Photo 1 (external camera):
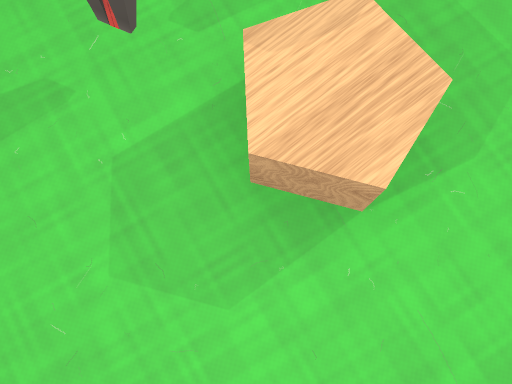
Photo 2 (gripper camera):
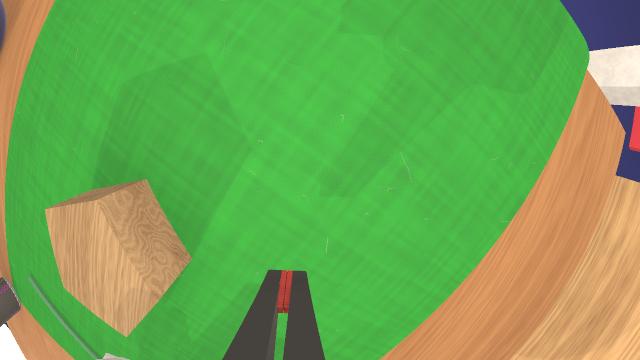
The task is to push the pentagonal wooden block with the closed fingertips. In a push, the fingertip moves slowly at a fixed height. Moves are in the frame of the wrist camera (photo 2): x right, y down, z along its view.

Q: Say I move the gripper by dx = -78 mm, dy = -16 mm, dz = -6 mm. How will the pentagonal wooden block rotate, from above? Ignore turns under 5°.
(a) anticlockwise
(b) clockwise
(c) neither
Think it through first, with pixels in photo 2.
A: The push goes from (287, 273) to (130, 229).
In photo 2, it goes mostly left.
The center of mass is at (113, 254).
The push's line passes above the center of mass.
Pushing left, above the center of mass, turns it counterclockwise.
Answer: a
